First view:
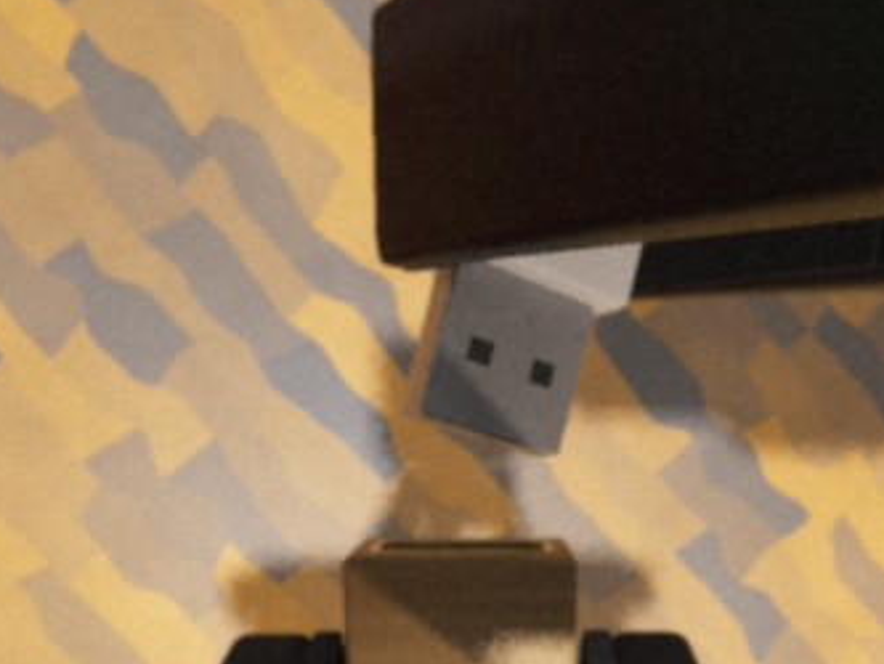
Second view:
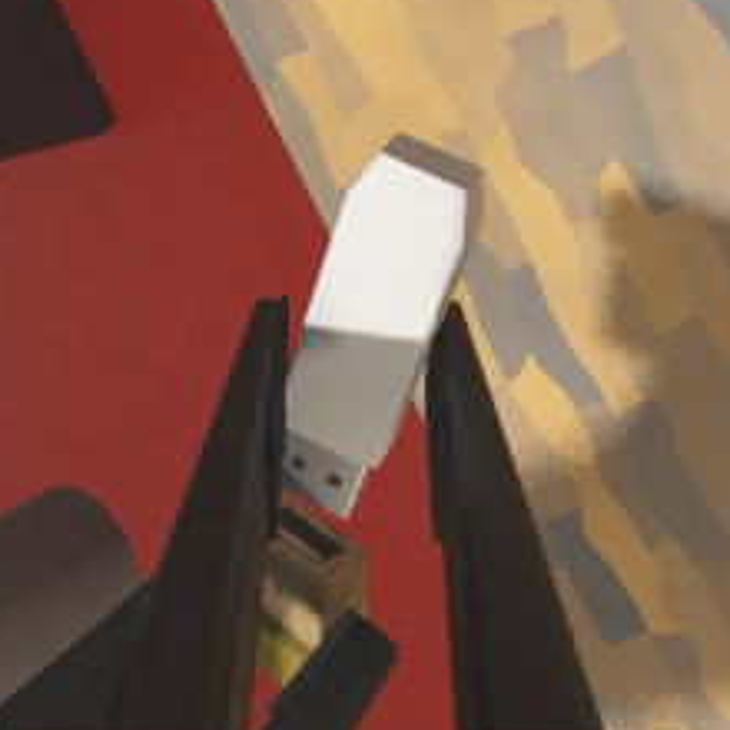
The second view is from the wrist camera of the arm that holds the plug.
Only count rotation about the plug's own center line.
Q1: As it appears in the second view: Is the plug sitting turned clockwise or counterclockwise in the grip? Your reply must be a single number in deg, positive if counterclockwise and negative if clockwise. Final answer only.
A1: -21

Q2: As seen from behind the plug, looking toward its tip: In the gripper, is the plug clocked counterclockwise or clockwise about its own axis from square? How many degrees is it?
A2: clockwise, 21 deg

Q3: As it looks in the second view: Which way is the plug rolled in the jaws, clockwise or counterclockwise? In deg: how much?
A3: clockwise, 21 deg
